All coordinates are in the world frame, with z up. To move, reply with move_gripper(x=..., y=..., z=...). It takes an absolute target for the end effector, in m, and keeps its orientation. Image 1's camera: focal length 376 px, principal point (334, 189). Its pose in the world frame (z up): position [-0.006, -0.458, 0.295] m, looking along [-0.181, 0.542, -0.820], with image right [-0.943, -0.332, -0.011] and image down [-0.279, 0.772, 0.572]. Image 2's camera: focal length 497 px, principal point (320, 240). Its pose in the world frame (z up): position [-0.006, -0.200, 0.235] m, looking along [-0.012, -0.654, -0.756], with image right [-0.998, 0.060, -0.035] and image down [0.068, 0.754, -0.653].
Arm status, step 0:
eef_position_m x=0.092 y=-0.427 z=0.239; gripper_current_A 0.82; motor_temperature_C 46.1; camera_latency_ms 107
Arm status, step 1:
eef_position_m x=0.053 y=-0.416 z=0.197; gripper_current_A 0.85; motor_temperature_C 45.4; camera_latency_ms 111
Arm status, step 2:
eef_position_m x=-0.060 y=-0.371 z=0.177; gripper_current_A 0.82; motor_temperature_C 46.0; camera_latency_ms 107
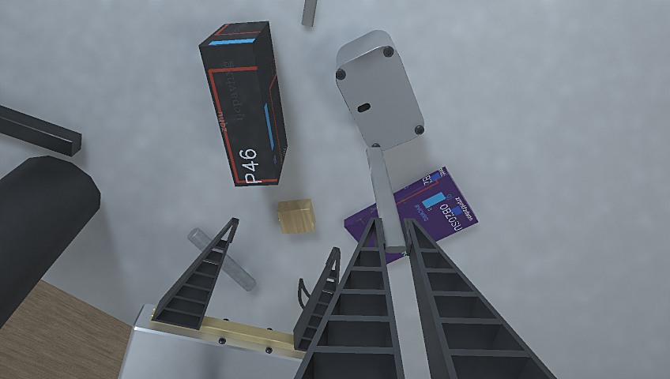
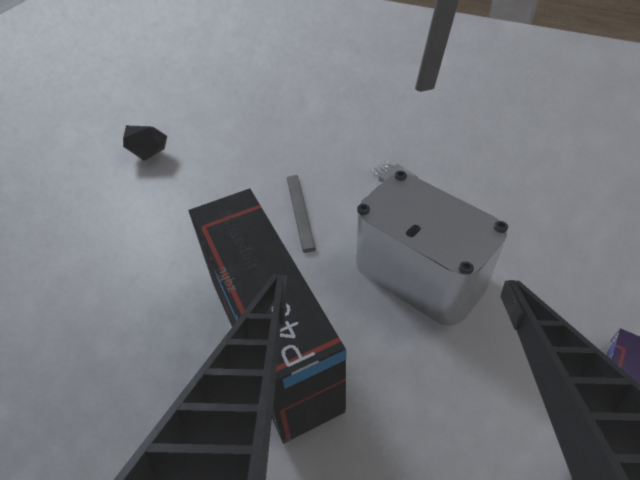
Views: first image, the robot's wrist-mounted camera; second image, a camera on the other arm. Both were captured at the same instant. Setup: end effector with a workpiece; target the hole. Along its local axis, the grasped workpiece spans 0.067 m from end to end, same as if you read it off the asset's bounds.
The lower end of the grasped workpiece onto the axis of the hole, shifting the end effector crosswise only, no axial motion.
move_gripper(x=-0.062, y=-0.363, z=0.177)
